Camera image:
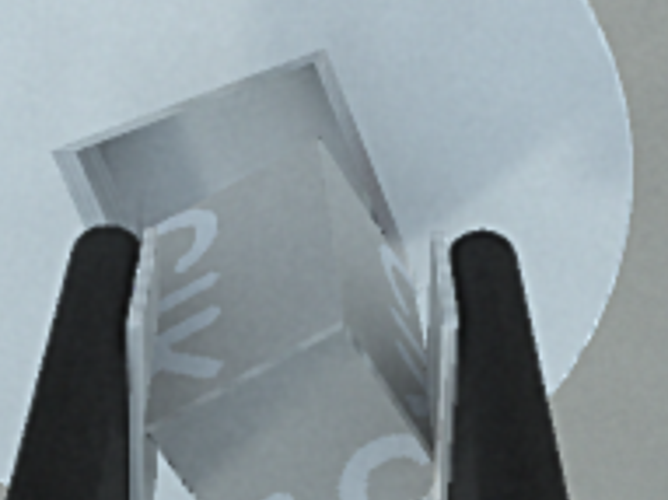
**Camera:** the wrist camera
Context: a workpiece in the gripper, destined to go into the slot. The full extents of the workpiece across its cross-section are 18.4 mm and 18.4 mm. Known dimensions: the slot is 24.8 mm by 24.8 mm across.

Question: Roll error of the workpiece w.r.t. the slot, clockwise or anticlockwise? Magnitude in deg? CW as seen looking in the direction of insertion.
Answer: anticlockwise, 9 degrees
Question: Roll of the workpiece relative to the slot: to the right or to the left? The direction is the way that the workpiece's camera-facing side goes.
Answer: left
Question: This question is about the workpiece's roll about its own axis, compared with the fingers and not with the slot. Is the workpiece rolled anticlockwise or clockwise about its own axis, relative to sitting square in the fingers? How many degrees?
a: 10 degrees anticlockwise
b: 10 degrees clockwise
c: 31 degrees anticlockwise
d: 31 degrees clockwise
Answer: c
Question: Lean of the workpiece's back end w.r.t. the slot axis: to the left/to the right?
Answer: right
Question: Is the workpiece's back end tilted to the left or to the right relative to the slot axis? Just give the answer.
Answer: right
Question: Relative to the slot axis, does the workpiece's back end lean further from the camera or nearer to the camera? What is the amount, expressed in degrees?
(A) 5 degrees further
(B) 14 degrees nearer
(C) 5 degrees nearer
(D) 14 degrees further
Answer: A
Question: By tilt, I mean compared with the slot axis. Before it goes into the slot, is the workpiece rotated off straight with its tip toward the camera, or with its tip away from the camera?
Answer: It's rotated with its tip toward the camera.
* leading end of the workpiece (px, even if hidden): (281, 252)
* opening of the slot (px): (240, 223)
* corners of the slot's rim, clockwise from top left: (73, 159), (314, 69), (402, 286), (168, 372)
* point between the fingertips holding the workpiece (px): (292, 351)
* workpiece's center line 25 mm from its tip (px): (297, 429)
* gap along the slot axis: 5.0 mm
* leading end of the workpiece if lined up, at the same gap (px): (240, 249)
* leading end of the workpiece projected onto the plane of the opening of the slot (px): (280, 226)
